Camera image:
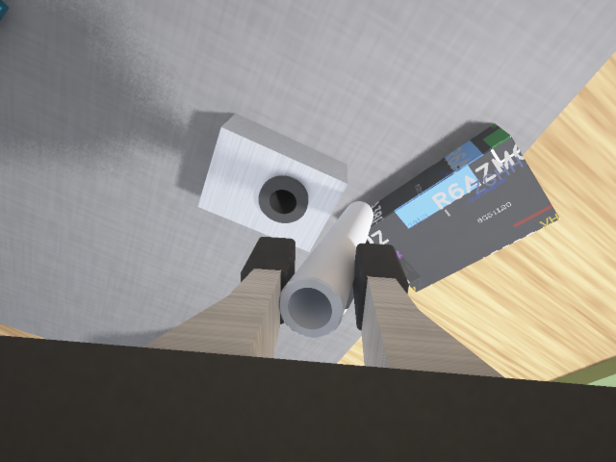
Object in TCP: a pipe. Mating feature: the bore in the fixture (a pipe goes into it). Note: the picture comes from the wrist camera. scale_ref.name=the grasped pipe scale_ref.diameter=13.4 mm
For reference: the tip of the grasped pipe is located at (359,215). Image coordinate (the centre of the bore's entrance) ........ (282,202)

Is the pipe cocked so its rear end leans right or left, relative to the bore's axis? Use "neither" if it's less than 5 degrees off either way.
Left
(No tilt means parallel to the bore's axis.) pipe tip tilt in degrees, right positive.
10.7
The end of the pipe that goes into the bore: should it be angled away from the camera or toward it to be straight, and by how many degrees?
Toward the camera, 18.2°
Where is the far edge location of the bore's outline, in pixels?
(282,213)
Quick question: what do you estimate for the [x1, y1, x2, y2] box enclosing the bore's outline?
[269, 189, 296, 213]
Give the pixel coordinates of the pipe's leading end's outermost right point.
(373,217)
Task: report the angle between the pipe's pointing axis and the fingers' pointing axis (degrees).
12.2 degrees
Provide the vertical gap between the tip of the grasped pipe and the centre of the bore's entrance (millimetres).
5 mm
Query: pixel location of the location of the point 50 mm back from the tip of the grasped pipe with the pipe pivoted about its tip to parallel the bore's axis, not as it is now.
(364,286)
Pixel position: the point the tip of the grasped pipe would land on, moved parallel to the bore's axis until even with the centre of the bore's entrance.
(358,209)
